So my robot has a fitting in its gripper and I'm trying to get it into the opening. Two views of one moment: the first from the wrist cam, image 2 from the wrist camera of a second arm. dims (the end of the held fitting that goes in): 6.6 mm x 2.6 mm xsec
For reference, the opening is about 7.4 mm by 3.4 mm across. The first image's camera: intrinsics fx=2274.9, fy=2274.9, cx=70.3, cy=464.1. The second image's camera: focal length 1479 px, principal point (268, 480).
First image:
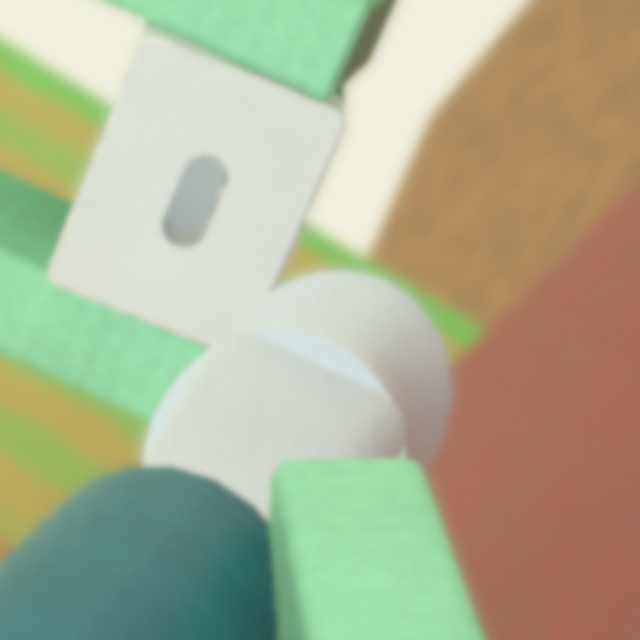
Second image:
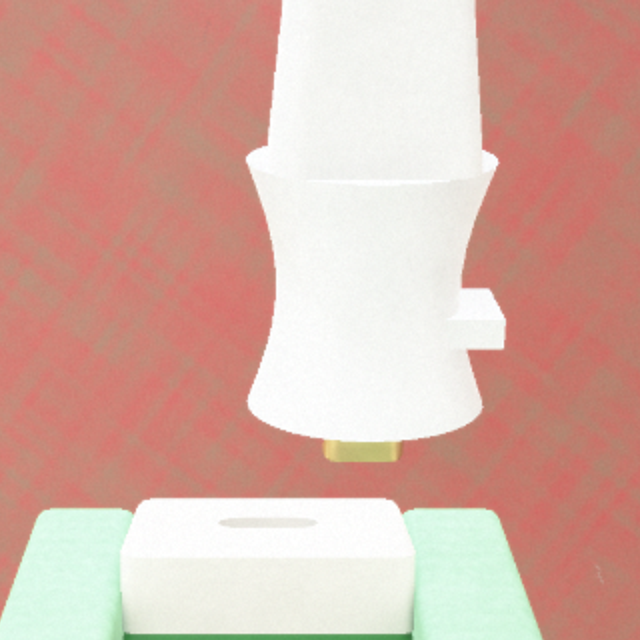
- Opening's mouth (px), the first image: (194, 201)
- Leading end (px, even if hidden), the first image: (343, 381)
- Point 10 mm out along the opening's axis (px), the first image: (187, 237)
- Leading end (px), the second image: (363, 456)
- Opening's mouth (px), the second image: (268, 522)
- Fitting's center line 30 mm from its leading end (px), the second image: (373, 89)
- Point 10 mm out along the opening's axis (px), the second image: (268, 387)
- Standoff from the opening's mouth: 2.0 mm
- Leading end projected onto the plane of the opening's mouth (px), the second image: (362, 479)
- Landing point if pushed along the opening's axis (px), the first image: (343, 373)
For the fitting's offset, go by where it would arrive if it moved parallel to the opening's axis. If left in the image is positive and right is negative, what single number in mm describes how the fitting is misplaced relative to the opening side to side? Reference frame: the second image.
-7.4 mm
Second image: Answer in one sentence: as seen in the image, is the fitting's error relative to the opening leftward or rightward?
Its error is rightward.
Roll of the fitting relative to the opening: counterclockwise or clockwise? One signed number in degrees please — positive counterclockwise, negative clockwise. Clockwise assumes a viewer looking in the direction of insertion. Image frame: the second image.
1
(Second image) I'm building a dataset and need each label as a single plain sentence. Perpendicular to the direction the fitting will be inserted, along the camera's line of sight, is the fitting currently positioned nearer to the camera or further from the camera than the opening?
It is positioned further from the camera.
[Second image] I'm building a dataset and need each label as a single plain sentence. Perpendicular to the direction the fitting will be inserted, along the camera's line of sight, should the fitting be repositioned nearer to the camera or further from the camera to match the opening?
It should be repositioned nearer to the camera.
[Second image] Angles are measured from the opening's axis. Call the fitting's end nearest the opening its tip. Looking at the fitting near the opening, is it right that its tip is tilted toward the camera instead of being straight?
No
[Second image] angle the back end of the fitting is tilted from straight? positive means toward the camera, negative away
+12°
